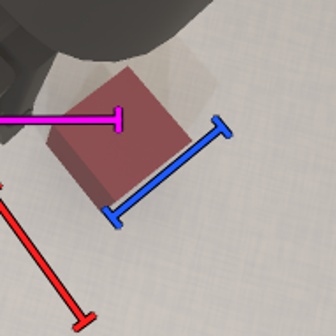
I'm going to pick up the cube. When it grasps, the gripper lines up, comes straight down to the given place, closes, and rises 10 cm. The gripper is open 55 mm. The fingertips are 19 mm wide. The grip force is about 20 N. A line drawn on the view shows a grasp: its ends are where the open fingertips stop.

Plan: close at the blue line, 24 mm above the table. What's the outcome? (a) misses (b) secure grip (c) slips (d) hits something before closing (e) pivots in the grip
b
